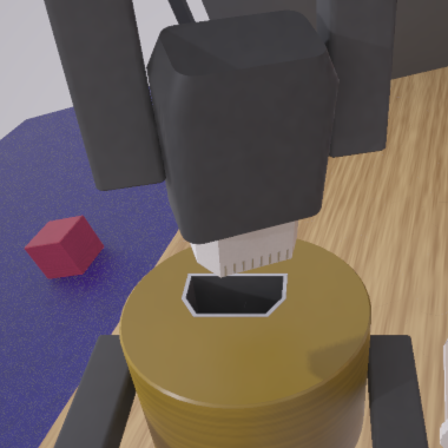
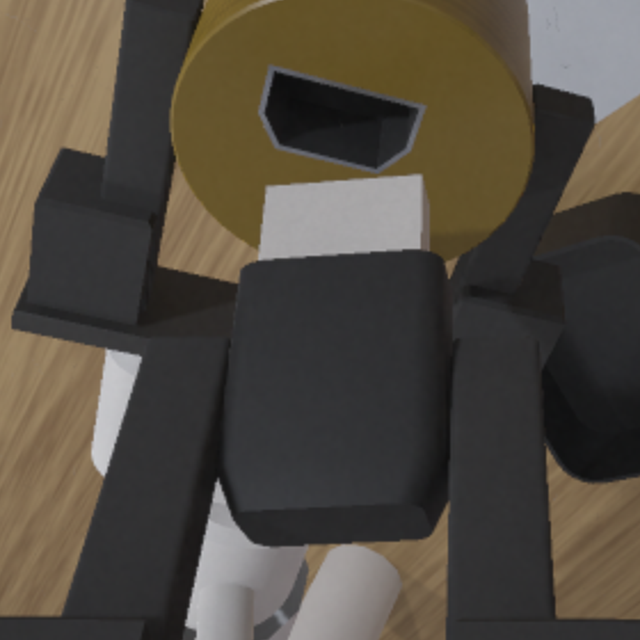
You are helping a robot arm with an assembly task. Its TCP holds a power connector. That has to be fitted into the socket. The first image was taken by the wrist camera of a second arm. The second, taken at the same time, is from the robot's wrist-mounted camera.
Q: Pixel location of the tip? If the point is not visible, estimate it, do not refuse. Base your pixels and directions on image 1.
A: (246, 245)
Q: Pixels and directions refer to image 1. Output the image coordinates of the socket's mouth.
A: (234, 294)
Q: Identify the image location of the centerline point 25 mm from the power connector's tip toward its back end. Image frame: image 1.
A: (245, 164)
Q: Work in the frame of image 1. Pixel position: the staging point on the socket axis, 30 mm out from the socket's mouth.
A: (220, 192)
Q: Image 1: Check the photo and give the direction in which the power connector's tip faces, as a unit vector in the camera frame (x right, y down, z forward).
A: [-0.10, 0.58, 0.81]
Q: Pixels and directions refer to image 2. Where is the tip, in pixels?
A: (353, 206)
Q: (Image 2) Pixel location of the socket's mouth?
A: (337, 124)
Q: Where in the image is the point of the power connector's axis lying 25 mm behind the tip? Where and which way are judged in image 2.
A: (344, 347)
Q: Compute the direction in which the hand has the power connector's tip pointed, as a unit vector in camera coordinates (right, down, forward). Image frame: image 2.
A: [-0.01, -0.82, 0.57]
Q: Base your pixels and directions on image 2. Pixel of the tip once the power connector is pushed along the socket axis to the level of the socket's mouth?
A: (362, 140)
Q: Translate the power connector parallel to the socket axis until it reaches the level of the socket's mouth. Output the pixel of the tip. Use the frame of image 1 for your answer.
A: (252, 299)
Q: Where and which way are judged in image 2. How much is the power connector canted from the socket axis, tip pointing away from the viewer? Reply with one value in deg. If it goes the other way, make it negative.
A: -14
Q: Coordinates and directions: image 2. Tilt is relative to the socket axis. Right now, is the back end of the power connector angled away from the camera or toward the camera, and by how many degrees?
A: Away from the camera, 14 degrees
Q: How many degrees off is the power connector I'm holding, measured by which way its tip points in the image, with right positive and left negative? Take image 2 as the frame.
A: -4°
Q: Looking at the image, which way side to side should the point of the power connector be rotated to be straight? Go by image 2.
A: Right
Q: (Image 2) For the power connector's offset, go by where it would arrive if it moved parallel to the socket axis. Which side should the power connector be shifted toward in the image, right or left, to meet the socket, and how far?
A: Left, 4.5 mm
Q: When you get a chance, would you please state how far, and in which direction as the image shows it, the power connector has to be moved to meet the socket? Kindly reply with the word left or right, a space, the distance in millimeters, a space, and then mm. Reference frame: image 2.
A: left 4.5 mm
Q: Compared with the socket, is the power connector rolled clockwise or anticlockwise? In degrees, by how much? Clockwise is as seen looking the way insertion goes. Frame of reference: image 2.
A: 24 degrees anticlockwise
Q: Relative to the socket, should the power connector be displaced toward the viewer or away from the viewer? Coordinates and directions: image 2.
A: Toward the viewer
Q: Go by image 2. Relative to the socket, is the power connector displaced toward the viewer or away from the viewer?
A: Away from the viewer
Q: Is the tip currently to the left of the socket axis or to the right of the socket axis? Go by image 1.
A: Right
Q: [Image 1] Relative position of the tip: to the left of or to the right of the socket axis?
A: Right
